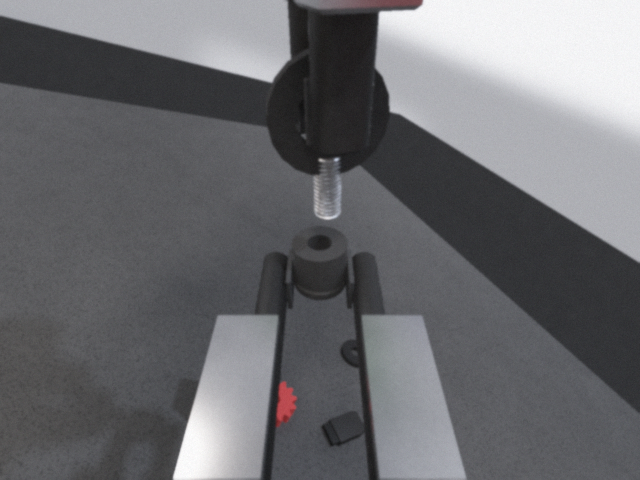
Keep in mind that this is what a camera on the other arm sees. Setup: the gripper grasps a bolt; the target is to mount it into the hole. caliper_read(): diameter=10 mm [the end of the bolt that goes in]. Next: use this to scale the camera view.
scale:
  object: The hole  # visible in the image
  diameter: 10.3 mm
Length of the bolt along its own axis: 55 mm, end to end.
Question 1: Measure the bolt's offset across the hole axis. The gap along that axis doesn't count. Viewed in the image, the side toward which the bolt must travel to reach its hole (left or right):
Left
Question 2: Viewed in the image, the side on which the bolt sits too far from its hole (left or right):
Right
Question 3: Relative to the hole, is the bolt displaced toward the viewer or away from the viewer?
Toward the viewer
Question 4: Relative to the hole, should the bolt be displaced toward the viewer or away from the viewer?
Away from the viewer
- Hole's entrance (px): (319, 242)
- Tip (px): (327, 212)
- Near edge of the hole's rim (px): (319, 250)
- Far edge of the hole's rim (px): (319, 235)
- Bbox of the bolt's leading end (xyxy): [314, 205, 340, 219]
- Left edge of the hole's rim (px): (307, 242)
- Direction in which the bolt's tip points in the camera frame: [0.01, 0.78, 0.62]
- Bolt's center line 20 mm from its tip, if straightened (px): (327, 163)
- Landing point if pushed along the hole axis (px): (327, 246)
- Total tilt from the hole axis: 0.0 degrees
